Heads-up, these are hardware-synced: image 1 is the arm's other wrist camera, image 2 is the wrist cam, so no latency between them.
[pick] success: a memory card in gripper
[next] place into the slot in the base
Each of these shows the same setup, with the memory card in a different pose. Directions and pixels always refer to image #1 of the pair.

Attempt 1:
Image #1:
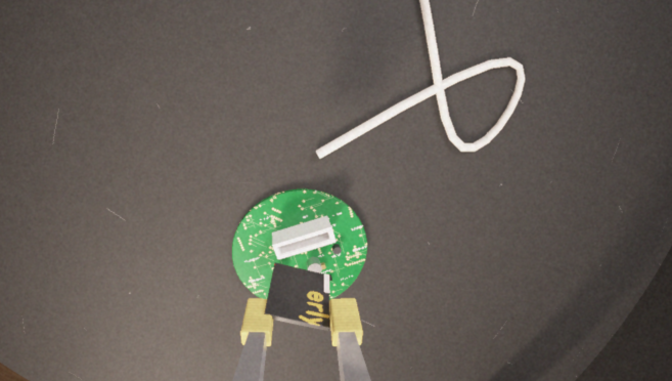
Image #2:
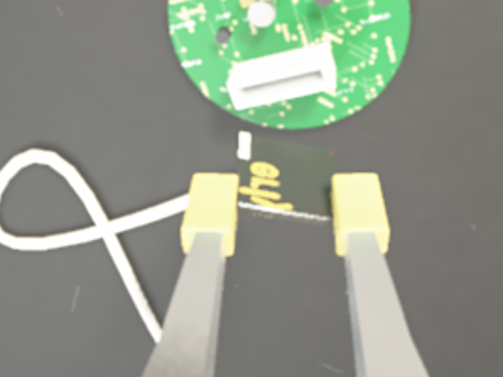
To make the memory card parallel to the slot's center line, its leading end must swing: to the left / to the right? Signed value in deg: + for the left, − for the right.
+8

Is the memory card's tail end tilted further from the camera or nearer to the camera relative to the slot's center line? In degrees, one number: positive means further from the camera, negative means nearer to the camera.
+2

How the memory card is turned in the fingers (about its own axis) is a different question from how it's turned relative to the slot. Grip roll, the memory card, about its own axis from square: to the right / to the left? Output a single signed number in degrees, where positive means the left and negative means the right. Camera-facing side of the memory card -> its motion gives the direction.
-14

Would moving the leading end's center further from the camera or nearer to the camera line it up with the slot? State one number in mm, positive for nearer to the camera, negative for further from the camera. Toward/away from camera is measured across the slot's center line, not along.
-3.2

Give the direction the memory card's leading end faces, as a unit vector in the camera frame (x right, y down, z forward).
[0.05, -0.36, 0.93]

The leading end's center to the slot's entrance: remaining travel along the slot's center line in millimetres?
28.5 mm

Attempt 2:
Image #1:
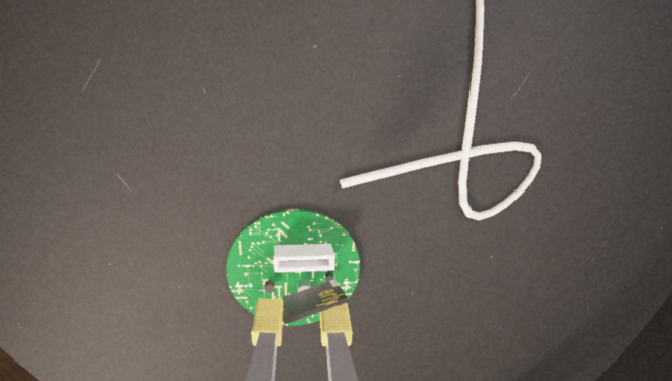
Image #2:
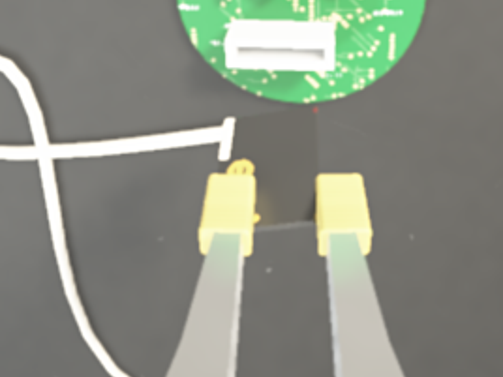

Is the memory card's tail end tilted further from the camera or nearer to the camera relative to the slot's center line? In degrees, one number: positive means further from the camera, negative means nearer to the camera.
-20

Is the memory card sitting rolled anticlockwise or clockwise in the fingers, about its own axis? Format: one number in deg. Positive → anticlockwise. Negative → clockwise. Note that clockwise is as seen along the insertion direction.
+19

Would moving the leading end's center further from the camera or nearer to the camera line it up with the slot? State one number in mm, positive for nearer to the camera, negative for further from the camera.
-2.8

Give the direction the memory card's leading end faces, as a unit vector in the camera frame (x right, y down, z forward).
[-0.05, 0.08, 1.00]

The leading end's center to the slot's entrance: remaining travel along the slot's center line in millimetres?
28.1 mm

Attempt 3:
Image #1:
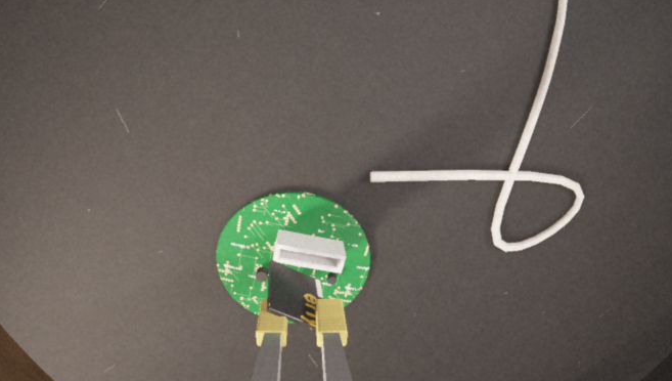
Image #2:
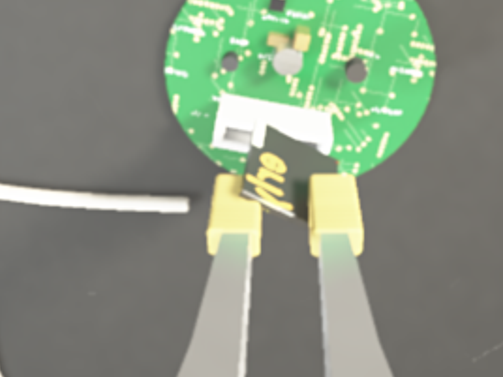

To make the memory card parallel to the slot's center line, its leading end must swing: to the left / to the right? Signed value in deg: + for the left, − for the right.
-3

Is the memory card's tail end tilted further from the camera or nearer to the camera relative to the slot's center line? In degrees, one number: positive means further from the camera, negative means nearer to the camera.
+1

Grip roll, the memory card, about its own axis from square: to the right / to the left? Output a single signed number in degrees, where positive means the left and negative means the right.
-30

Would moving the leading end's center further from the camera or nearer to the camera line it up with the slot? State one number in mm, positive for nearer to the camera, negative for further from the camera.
+3.3

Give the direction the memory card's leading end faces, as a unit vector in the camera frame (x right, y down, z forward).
[-0.05, -0.33, 0.94]

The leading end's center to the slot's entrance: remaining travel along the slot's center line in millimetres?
5.1 mm
